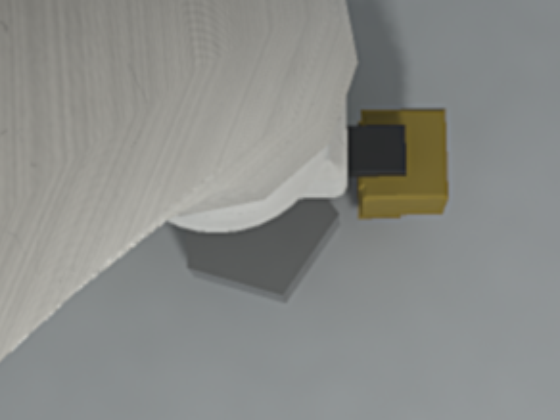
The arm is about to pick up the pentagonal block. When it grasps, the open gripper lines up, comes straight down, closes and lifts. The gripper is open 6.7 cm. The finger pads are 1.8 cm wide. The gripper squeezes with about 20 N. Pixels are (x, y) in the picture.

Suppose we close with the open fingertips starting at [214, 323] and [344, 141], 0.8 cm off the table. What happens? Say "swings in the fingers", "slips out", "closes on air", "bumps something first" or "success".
success
